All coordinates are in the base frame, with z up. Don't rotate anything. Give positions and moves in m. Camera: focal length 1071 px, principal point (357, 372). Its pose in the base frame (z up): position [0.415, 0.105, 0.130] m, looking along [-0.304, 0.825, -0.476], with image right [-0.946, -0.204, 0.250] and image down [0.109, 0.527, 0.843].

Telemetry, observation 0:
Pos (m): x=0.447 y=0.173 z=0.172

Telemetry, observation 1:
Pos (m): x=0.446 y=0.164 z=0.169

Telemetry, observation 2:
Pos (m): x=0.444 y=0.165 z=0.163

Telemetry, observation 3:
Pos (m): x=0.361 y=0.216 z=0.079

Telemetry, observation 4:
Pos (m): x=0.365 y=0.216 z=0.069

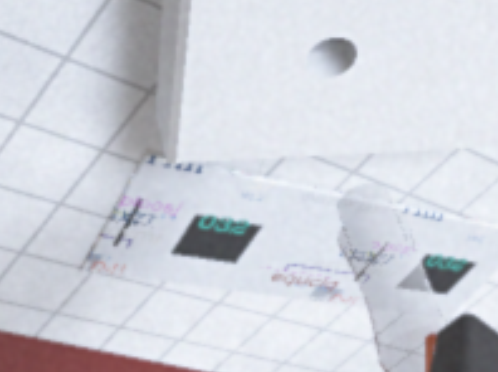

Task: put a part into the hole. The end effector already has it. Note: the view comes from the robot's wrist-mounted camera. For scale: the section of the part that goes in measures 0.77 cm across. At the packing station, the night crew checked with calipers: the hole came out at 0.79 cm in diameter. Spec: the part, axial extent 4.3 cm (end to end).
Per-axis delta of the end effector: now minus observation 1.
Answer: x=-0.081 y=0.052 z=-0.100
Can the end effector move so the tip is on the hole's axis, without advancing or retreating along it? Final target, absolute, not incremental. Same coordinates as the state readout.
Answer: x=0.364 y=0.213 z=0.069
